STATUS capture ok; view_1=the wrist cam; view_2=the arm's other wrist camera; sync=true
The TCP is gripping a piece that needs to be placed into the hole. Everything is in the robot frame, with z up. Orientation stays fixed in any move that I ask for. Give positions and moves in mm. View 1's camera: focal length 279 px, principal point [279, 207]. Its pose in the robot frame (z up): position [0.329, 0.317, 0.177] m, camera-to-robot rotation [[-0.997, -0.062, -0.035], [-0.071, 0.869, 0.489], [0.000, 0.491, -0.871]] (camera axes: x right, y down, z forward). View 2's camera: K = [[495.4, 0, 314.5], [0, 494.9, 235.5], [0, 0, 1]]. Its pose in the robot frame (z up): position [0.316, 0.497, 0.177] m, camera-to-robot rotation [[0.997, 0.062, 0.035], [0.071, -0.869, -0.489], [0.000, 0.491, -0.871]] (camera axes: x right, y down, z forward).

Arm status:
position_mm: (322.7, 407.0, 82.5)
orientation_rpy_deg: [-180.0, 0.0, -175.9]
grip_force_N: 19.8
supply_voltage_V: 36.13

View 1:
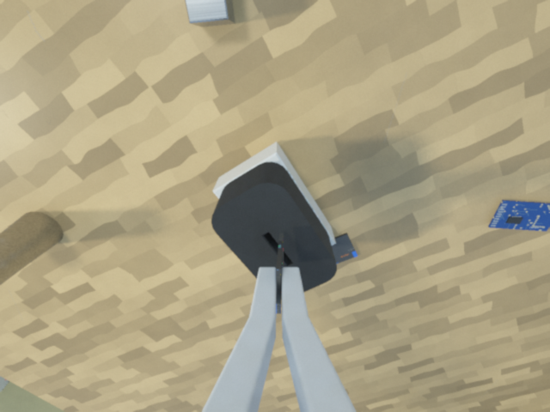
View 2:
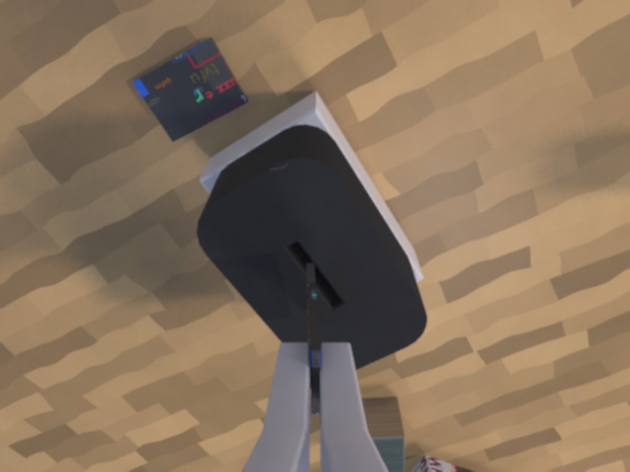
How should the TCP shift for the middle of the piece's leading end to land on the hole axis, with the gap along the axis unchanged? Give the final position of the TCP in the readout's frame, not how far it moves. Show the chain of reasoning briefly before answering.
Now at (322.7, 407.0, 82.5)
Move by (1.3, 2.9, 0.0)
x: 322.7 + 1.3 = 324.0
y: 407.0 + 2.9 = 409.9
z: 82.5 + 0.0 = 82.5
So: (324.0, 409.9, 82.5)
